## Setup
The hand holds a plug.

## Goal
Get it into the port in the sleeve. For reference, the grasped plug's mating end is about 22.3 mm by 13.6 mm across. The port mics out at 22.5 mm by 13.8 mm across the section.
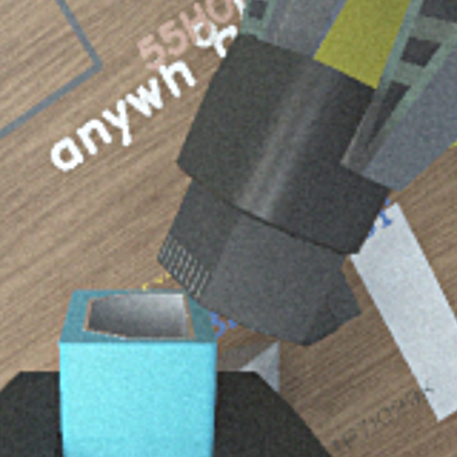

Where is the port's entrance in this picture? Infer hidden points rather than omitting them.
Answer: (138, 314)

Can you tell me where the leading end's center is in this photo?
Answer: (219, 296)

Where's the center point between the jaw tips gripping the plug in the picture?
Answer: (304, 144)

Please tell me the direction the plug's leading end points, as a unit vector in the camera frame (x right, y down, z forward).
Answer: [-0.39, 0.85, 0.34]

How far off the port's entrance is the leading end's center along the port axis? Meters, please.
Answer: 0.006 m

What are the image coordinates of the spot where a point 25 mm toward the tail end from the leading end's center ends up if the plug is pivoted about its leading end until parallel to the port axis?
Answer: (226, 92)

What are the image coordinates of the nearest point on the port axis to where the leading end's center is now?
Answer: (138, 275)

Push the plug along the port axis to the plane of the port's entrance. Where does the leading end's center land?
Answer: (218, 337)

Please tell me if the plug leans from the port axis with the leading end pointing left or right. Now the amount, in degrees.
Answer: Left, 23°

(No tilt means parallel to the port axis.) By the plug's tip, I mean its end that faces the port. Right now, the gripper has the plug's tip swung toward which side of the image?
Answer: Left

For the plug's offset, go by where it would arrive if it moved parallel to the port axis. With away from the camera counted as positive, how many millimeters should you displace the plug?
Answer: 11 mm

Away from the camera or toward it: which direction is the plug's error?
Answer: Toward the camera.

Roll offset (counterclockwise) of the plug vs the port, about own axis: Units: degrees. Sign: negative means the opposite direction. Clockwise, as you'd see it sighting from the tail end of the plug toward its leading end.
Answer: +19
